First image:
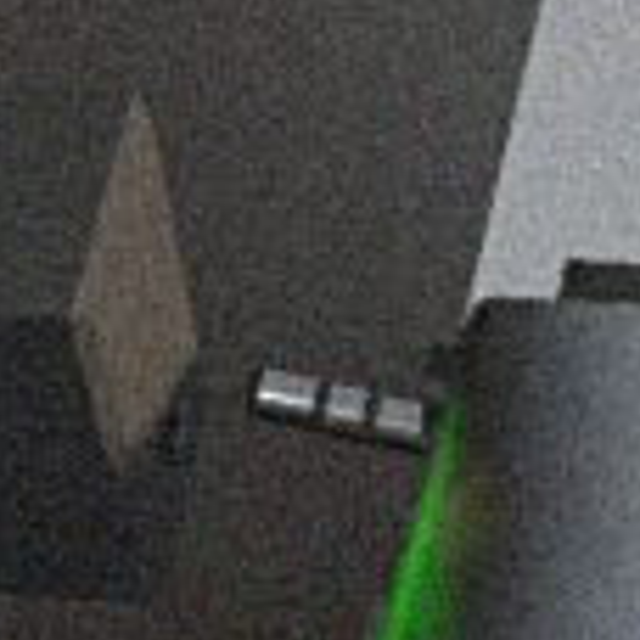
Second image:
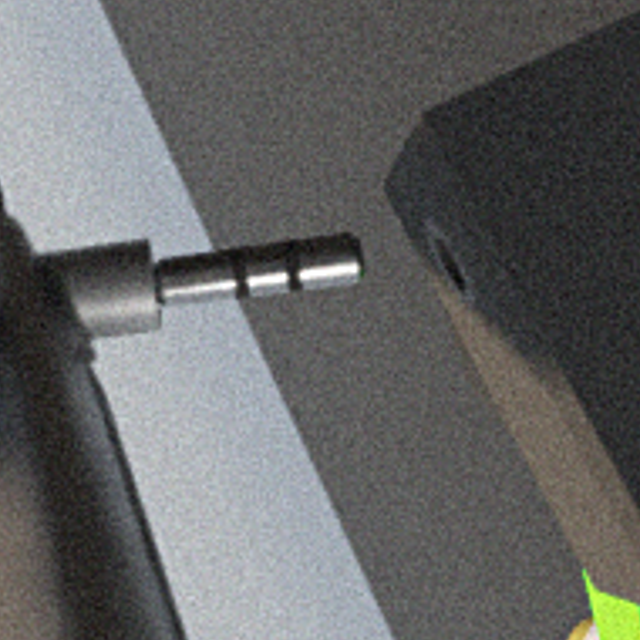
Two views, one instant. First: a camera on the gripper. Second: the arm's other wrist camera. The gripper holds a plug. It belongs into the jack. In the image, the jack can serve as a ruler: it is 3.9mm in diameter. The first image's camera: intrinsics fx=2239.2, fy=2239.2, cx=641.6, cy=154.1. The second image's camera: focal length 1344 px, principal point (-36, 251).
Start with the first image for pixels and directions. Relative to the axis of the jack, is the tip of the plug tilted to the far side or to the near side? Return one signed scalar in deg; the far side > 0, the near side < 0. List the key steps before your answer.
If it were straight, the plug would be seen about 79° from end-on
It's seen about 94° from end-on
Its rear end leans 94 - 79 = 15° to the far side, so its tip points to the near side
So: -15

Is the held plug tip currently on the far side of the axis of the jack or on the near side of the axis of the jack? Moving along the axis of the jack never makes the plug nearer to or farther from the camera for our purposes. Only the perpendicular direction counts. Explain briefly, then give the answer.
The first image: tip at (249, 390), jack at (171, 436)
The second image: tip at (361, 256), jack at (451, 264)
Let g be the gap along the axis, d the offset away from the first image's camera, and s the offset downward in the first image
s ≈ -3.4 mm
In the first image it looks 4.9 mm out along the axis: 0.98 g + 0.22 d = 4.9
In the second image it looks -2.9 mm across the axis (down is positive): -0.79 d - 0.61 s = -2.9
Solving: g = 3.6 mm, d = 6.3 mm
So: far side

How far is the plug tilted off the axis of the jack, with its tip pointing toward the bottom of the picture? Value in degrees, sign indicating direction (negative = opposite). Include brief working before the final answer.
Tip at (249, 390)
10 mm back along its center line: (392, 423)
If it were straight, that would be at (395, 400)
The difference has a component of 22.9 px toward the bottom of the picture
At about 14.71 px/mm, that's 22.9 / 14.71 = 1.6 mm
Its rear end leans asin(1.6 / 10) = 9° that way, so its tip points toward the top of the picture
So: -9

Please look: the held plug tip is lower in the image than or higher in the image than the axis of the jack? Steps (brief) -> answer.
Tip at (249, 390), jack at (171, 436)
Gap along the axis ≈ 3.7 mm
Pushed straight in, it lands at (196, 387)
Its miss has a component of 51.1 px toward the top of the picture
Scale that way ≈ 15.14 px/mm
Offset = 51.1 / 15.14 = 3.4 mm
So: higher

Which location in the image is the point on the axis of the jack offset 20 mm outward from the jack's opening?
(476, 457)

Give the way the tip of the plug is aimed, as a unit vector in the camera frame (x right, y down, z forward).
[-0.94, -0.25, -0.22]

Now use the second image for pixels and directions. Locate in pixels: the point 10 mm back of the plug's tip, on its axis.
(213, 276)

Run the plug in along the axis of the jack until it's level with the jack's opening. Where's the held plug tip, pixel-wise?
(412, 233)

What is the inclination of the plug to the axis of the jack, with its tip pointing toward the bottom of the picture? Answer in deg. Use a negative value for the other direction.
17

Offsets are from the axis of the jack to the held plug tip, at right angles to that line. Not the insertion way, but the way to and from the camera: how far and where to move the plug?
6.6 mm closer to the camera

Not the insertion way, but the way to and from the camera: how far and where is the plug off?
6.6 mm too far from the camera
